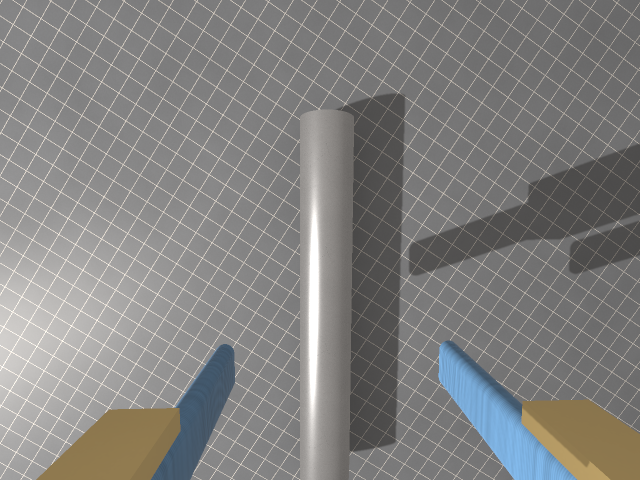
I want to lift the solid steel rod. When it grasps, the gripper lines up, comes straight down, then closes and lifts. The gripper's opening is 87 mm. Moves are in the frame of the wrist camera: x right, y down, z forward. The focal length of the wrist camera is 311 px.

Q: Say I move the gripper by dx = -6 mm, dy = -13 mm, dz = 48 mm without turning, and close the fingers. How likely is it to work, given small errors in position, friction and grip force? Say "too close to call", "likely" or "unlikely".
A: unlikely

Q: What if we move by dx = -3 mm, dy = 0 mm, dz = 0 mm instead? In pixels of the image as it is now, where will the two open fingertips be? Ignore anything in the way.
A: (227, 365) and (430, 362)

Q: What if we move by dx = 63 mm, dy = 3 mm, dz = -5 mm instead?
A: (385, 376) and (593, 373)

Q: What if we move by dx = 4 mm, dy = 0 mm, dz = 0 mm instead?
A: (243, 365) and (446, 362)

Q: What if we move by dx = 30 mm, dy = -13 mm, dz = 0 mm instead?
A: (305, 335) and (507, 331)

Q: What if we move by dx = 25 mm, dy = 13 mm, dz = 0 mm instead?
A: (293, 397) and (495, 393)

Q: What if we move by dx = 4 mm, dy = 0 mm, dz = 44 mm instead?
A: (263, 334) and (415, 331)

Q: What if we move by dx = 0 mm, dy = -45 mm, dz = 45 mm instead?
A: (256, 254) and (408, 252)

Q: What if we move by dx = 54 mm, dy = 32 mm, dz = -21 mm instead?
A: (369, 479) and (608, 473)
